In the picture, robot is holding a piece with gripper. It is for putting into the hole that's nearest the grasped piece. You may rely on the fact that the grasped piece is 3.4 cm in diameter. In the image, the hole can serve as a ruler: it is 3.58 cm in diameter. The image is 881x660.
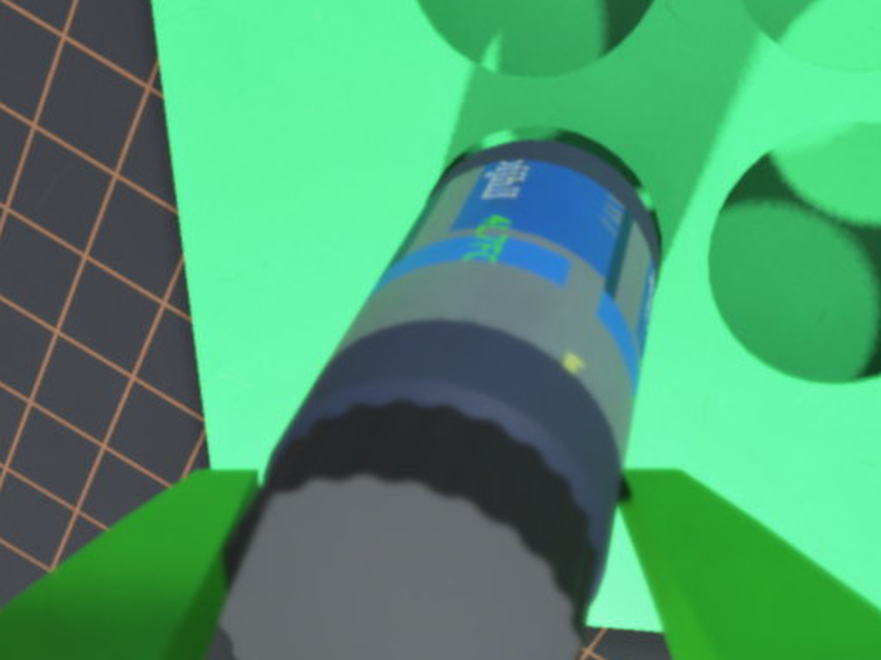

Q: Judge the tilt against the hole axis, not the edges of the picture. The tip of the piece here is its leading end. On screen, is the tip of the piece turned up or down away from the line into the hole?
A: up

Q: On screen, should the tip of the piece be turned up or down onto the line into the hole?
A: down

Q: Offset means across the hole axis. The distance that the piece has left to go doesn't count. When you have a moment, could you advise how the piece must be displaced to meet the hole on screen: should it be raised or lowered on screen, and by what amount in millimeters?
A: Lowered, 0.8 mm

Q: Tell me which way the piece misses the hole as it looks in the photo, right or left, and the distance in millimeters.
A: Right, 0.7 millimeters
